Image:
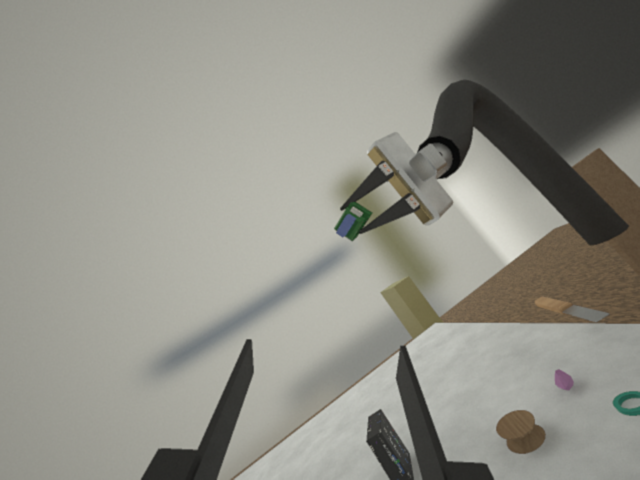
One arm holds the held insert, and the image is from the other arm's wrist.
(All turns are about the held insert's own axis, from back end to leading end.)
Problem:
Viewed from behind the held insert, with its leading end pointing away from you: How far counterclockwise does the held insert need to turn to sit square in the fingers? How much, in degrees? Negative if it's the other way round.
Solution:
19
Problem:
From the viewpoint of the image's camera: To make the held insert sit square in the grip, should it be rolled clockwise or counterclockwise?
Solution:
clockwise
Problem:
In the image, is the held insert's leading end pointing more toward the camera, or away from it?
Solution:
toward
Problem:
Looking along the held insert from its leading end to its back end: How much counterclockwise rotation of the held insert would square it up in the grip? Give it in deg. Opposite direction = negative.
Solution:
-19
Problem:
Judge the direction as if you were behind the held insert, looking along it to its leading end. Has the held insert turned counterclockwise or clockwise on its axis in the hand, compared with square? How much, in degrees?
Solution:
clockwise, 19°
